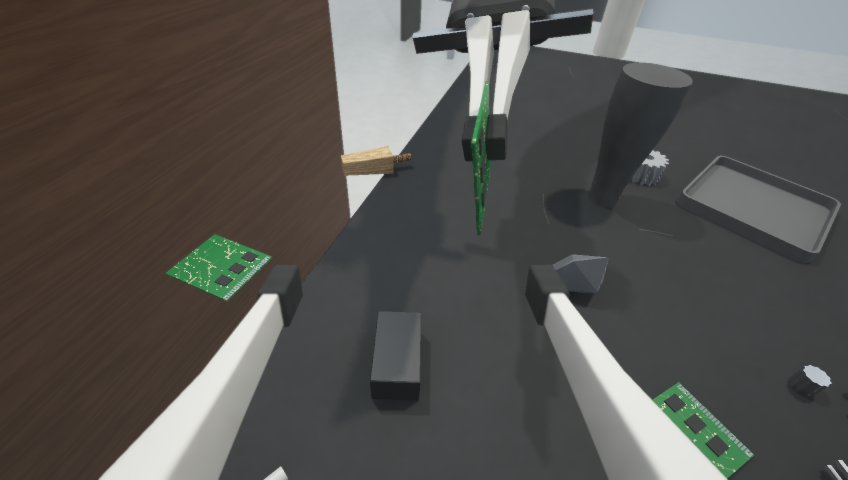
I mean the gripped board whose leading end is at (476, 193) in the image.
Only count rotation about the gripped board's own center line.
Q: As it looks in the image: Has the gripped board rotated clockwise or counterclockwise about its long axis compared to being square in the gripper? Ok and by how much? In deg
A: 2 degrees clockwise
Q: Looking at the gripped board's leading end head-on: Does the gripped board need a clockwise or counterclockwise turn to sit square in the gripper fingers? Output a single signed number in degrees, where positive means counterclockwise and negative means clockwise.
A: 2
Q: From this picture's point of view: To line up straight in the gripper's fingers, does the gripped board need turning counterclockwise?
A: Yes
